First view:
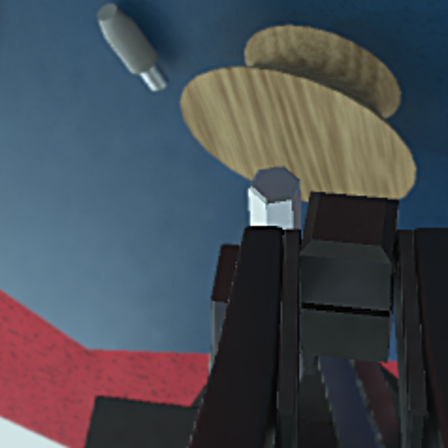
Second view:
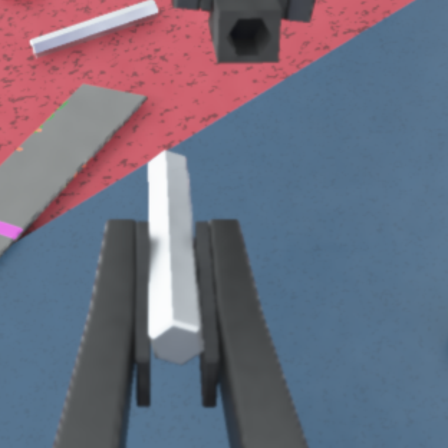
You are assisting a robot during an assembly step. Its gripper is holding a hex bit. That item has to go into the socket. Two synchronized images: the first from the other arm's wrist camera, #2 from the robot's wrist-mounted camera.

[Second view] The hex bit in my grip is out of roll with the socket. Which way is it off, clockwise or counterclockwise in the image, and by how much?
Clockwise, by 19°.
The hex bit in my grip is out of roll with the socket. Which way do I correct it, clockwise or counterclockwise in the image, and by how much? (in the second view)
Counterclockwise, by 19°.
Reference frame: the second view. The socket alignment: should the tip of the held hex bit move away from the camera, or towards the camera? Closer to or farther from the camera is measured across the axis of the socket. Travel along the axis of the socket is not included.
Towards
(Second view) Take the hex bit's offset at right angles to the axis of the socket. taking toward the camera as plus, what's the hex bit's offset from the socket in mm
-22.8 mm
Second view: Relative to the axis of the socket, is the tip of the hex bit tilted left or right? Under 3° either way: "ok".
ok
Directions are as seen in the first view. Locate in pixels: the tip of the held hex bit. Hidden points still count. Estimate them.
(274, 182)
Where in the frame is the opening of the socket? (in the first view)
(349, 327)
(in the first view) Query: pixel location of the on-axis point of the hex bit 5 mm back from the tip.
(275, 203)
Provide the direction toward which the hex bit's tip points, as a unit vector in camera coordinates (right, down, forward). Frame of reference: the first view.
[-0.01, -0.68, -0.73]
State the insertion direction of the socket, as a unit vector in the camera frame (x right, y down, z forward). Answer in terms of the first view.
[-0.03, -0.68, -0.73]
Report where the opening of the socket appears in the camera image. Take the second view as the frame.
(249, 37)
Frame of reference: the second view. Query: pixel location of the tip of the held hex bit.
(168, 167)
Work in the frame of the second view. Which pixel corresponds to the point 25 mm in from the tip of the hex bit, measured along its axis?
(171, 233)
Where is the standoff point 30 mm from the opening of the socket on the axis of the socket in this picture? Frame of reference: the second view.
(271, 100)
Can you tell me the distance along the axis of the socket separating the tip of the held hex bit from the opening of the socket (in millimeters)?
1.6
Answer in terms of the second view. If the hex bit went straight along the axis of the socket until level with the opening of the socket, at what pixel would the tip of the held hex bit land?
(168, 164)
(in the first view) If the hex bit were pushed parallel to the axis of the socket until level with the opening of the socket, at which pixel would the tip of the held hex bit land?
(274, 176)
